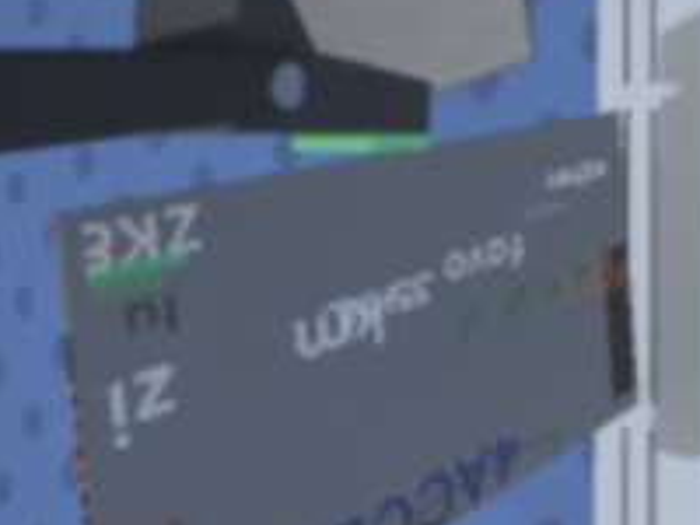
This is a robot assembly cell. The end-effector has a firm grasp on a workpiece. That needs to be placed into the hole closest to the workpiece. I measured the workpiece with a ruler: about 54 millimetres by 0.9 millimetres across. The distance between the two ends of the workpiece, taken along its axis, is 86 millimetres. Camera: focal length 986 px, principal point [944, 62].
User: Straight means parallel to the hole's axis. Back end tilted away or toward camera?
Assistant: toward

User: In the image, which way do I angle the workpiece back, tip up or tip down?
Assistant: Tip down

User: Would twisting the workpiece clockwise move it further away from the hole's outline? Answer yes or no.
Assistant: Yes
